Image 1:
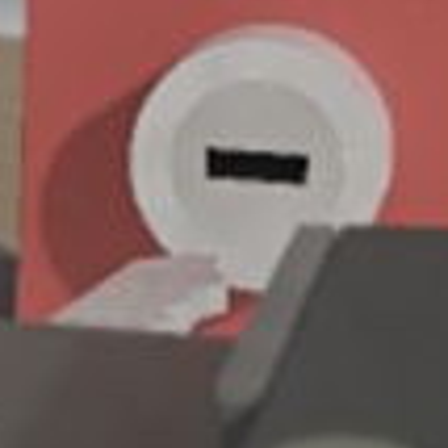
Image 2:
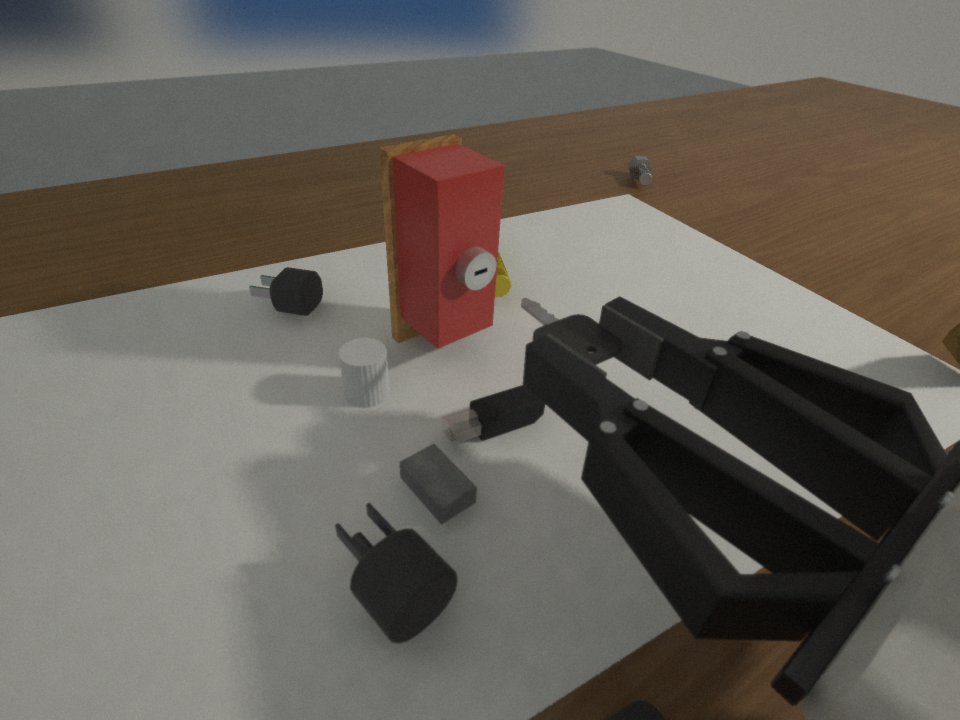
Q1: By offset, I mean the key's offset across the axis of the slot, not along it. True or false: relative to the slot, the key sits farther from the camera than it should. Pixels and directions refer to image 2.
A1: True

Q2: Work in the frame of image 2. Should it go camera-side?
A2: Yes.

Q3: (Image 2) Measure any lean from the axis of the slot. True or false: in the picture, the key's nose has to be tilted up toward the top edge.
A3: False

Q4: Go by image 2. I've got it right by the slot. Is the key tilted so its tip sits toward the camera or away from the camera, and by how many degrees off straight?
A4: Tip away from the camera, 6°

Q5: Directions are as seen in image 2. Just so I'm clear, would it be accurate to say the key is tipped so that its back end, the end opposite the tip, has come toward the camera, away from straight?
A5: Yes
